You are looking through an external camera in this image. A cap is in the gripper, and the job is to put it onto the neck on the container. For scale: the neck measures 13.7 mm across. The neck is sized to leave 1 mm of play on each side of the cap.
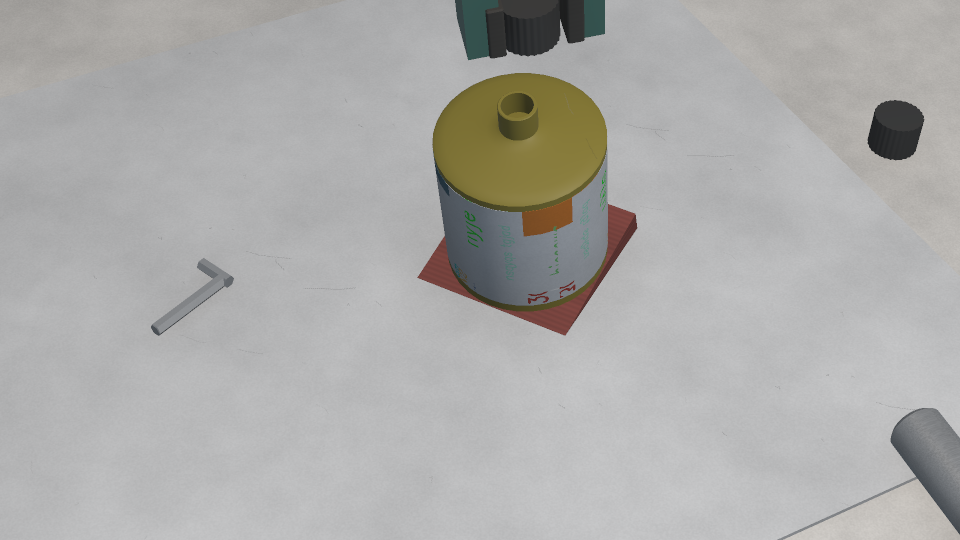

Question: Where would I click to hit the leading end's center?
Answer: (529, 35)

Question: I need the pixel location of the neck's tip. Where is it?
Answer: (517, 105)

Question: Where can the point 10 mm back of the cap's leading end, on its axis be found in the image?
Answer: (528, 11)

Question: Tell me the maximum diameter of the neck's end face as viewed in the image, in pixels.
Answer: 40

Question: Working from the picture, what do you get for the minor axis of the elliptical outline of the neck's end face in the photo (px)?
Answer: 30

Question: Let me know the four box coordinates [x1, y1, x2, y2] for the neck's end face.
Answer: [497, 90, 537, 120]

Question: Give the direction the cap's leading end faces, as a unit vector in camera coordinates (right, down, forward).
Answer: [0.06, 0.65, 0.76]

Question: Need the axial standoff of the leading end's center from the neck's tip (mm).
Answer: 33.1

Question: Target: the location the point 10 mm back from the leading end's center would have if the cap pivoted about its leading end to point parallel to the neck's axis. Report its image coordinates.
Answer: (527, 13)

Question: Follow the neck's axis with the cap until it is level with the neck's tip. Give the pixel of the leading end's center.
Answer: (533, 104)

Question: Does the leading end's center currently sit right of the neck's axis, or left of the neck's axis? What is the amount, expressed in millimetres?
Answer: 5.5 mm right

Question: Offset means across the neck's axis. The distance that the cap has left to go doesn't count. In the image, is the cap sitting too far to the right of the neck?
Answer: Yes

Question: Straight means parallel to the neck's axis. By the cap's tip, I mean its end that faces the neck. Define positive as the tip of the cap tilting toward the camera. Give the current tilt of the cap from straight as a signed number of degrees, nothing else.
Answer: 4.9

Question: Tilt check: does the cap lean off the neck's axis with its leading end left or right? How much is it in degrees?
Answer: 0.5° left
